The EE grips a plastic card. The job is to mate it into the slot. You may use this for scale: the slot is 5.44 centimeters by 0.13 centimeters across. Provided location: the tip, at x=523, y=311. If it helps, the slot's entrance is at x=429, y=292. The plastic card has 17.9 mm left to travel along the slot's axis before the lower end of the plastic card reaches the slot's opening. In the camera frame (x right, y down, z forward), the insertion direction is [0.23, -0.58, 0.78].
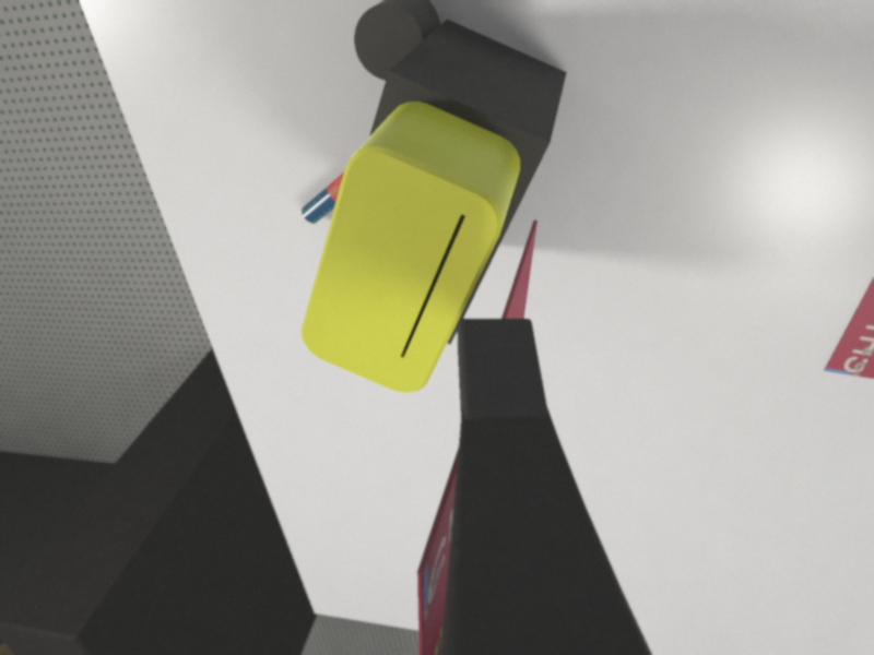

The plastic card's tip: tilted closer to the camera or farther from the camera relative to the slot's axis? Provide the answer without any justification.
closer
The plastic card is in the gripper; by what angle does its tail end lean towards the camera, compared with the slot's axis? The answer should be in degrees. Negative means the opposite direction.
-7
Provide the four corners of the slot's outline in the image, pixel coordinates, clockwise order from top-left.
x=459, y=216, x=464, y=218, x=404, y=356, x=400, y=354
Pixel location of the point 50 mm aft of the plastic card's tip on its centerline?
x=476, y=471
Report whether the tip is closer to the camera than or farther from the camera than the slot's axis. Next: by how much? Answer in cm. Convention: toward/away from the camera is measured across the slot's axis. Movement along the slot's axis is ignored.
closer, 1.6 cm
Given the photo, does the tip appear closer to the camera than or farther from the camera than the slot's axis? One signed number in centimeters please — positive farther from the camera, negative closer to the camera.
-1.6
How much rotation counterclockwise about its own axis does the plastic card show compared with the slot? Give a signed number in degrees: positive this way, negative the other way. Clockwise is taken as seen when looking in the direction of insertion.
18
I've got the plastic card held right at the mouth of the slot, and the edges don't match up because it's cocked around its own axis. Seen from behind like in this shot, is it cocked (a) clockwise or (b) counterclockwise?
b
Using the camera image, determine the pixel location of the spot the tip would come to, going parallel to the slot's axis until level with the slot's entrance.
x=530, y=275
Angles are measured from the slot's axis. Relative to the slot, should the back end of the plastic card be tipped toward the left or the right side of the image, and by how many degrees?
Toward the right side, 2 degrees
